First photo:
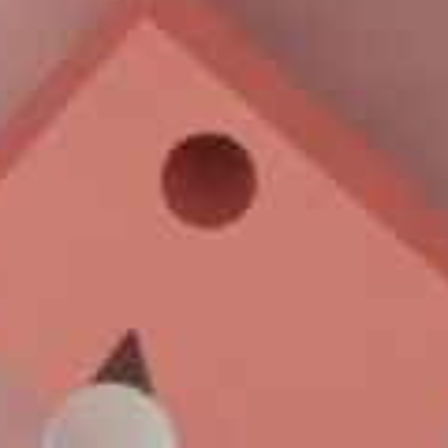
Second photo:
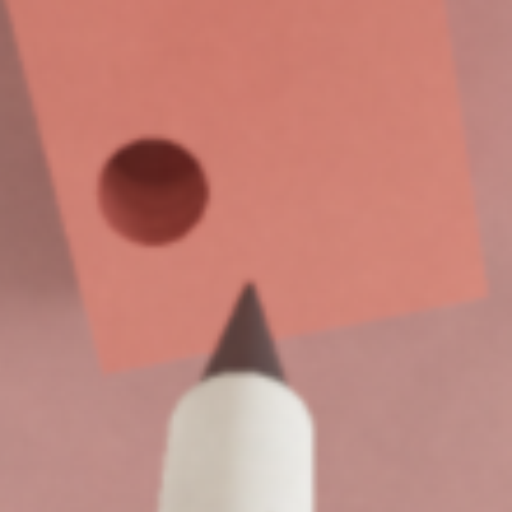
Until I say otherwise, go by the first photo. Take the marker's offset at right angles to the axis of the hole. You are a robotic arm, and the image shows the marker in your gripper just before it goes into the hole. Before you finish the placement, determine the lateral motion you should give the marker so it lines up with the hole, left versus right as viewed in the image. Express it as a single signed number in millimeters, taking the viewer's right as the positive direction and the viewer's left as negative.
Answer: +11 mm

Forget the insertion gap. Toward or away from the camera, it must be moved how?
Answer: Toward the camera

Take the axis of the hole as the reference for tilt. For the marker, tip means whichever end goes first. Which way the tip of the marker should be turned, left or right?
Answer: It should be turned to the left.

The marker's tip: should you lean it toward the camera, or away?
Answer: toward
